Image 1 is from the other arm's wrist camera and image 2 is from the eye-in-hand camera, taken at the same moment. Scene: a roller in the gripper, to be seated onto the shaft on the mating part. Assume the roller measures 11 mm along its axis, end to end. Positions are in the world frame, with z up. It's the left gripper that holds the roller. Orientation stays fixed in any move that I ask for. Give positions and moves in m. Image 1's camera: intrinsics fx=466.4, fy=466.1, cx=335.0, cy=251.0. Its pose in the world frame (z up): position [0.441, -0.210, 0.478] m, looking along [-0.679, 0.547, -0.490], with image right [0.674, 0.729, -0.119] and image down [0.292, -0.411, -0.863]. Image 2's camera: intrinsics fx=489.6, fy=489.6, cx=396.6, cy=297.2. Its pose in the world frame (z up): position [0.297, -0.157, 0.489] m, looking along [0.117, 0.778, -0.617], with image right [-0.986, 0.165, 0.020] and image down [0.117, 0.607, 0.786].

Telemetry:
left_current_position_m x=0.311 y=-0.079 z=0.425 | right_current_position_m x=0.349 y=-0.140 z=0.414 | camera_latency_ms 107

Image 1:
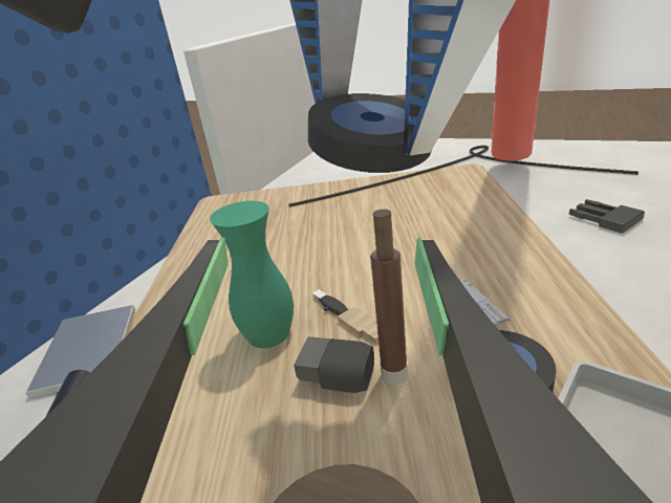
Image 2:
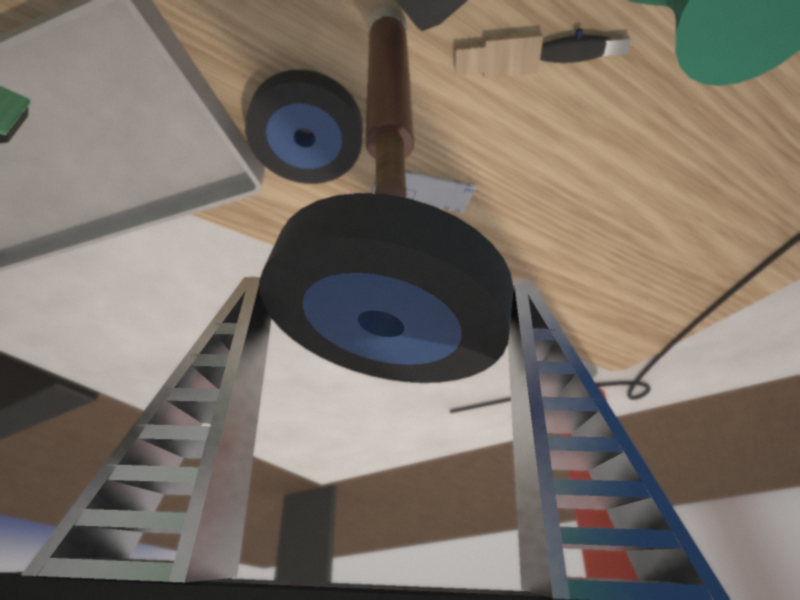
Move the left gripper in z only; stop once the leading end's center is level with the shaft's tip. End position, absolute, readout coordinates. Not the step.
x=0.311 y=-0.079 z=0.393
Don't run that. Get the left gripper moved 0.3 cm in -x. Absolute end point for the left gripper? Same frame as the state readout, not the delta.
x=0.308 y=-0.079 z=0.425
